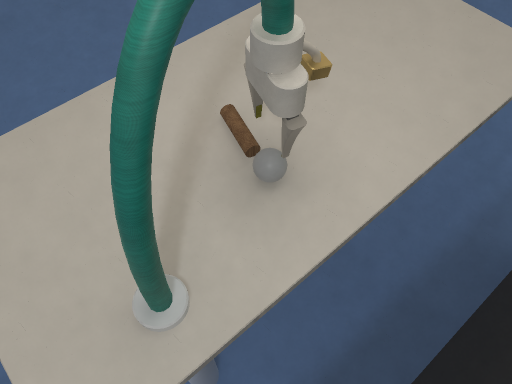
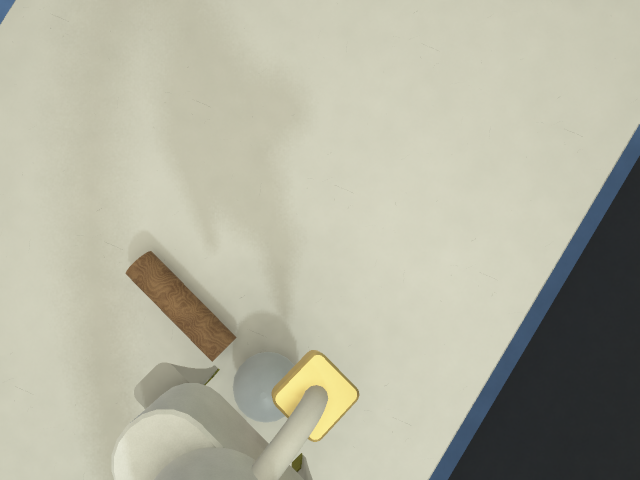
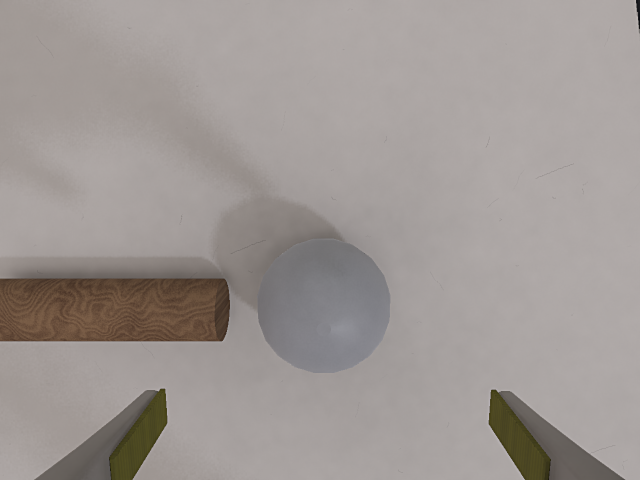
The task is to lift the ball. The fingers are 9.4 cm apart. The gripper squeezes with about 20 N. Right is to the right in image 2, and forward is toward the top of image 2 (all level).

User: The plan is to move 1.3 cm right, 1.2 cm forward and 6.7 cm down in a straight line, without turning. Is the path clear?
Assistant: Yes.
